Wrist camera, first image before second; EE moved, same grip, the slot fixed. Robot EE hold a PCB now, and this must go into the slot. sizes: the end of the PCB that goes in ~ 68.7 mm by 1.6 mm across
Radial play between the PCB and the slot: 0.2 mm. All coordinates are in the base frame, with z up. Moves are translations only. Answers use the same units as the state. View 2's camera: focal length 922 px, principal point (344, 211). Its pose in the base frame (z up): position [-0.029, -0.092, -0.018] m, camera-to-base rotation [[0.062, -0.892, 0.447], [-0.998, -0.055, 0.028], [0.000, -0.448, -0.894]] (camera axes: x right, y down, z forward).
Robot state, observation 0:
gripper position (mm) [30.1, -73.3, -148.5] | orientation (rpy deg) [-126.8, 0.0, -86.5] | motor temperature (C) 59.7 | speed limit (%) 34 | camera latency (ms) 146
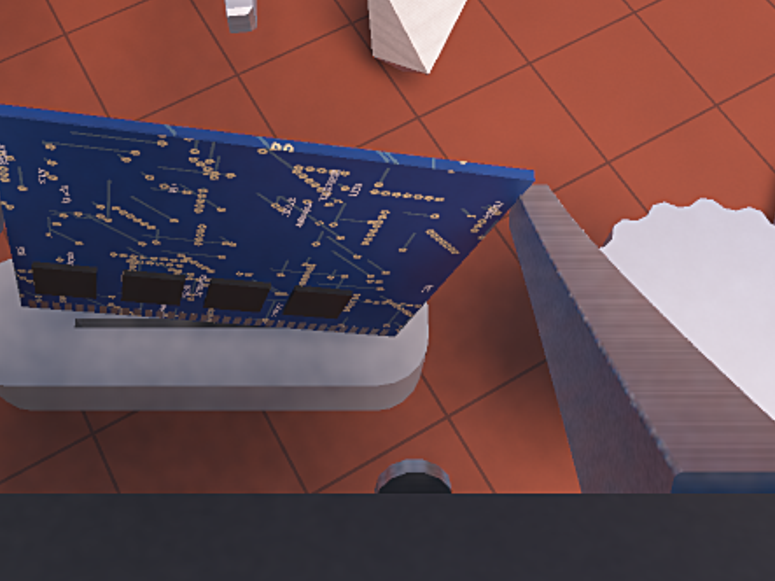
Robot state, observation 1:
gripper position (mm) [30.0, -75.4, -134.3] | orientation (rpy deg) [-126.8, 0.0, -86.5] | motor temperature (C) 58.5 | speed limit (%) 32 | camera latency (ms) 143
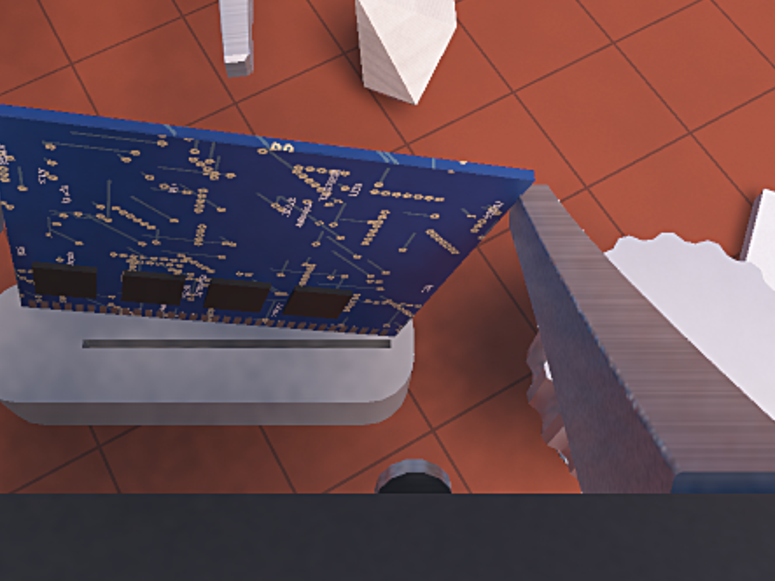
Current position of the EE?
[30.0, -75.4, -134.3]
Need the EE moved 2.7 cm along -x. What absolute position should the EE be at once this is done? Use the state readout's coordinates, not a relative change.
[3.0, -75.4, -134.3]
